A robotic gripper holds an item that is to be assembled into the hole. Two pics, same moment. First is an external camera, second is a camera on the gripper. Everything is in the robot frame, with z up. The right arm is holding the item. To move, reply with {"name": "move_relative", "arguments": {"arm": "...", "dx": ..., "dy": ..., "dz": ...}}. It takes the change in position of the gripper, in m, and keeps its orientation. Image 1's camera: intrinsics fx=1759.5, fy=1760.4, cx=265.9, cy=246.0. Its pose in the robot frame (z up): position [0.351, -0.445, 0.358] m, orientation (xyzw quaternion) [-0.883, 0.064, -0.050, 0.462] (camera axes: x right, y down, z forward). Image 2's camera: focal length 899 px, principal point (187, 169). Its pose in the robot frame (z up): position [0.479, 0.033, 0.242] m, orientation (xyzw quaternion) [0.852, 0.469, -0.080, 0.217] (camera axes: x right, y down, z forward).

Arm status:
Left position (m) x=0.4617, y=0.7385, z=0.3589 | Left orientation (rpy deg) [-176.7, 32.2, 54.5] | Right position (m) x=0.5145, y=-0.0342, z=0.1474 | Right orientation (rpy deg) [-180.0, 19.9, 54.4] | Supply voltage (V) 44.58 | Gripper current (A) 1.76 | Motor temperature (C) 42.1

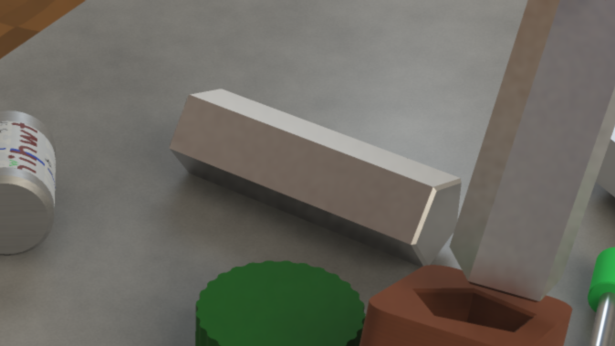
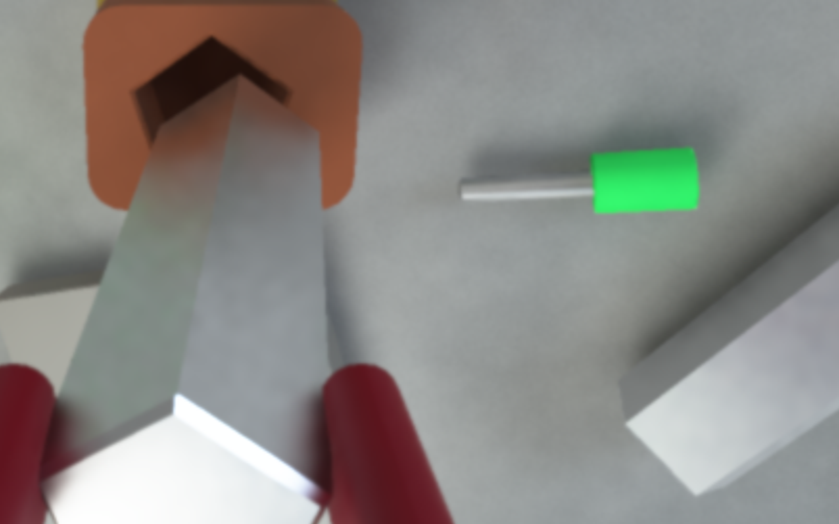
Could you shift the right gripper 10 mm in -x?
{"name": "move_relative", "arguments": {"arm": "right", "dx": -0.0100, "dy": 0.0000, "dz": 0.0000}}
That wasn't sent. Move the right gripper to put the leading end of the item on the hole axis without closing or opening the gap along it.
{"name": "move_relative", "arguments": {"arm": "right", "dx": -0.0071, "dy": -0.0017, "dz": 0.0020}}
